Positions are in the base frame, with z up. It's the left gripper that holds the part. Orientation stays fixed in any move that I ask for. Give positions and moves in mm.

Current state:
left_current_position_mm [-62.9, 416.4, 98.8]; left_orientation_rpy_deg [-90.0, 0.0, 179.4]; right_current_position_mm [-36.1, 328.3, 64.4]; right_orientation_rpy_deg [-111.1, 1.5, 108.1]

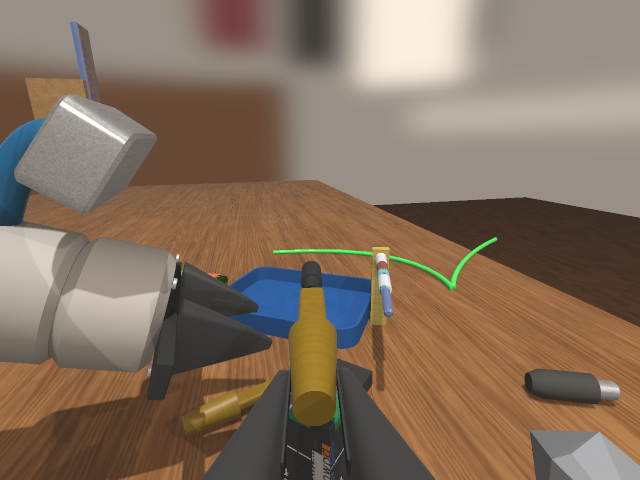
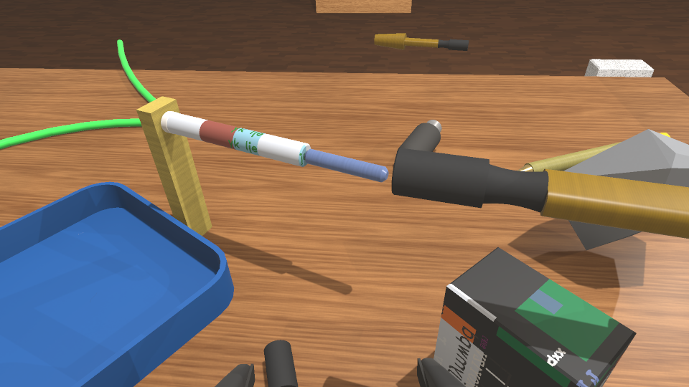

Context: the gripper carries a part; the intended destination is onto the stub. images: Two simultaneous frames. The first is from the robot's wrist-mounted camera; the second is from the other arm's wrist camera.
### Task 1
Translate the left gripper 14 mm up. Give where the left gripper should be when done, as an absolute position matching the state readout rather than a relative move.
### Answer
[-62.9, 416.4, 112.8]
